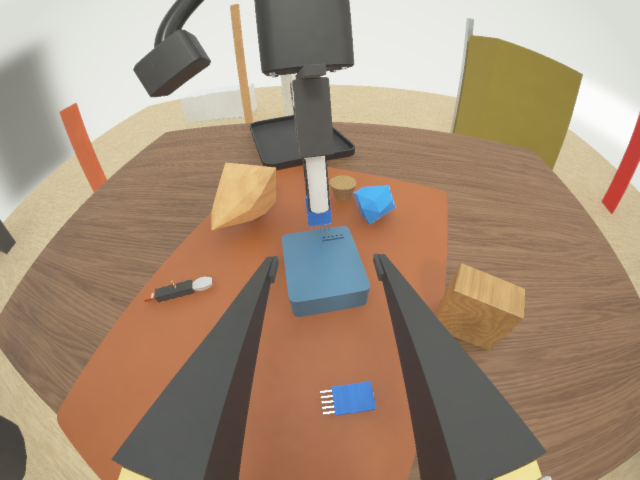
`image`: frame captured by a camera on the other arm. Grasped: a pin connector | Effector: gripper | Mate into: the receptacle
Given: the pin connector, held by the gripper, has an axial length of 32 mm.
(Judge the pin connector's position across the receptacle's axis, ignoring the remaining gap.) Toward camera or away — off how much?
5 mm away from the camera.
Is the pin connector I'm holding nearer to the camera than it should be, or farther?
It's farther than it should be.
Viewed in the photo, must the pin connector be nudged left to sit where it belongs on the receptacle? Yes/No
No
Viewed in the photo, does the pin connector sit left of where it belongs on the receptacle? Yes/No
Yes
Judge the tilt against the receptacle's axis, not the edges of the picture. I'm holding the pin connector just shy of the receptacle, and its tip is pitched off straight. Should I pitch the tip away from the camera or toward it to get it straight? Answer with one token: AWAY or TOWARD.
AWAY
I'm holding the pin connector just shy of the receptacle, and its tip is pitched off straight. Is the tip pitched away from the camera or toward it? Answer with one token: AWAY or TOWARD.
TOWARD
